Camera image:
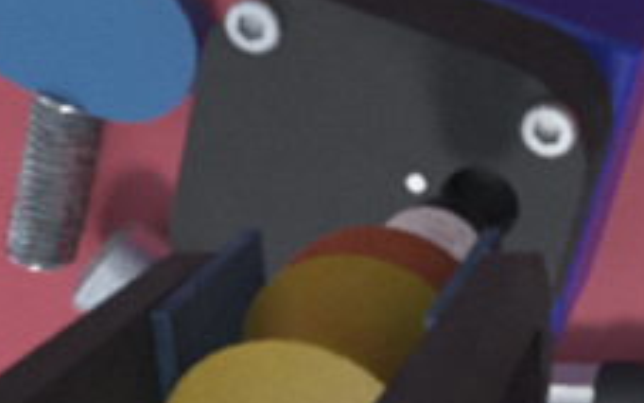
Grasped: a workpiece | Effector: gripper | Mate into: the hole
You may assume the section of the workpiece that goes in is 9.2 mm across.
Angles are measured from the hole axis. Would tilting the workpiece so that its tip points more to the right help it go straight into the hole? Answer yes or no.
yes
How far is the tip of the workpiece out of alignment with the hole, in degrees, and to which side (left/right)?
3 degrees, left
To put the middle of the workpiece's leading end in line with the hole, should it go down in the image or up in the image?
Down
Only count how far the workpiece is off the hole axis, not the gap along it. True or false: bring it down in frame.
True
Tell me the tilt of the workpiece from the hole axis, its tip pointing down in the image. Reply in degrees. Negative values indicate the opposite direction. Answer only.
+3
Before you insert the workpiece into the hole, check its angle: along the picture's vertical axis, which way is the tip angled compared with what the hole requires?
Down
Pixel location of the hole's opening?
[479, 204]
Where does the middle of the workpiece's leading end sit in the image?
[448, 232]
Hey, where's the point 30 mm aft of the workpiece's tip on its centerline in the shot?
[364, 354]
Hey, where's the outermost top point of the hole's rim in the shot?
[475, 166]
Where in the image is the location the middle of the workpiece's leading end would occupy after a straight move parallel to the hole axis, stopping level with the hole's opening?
[477, 192]
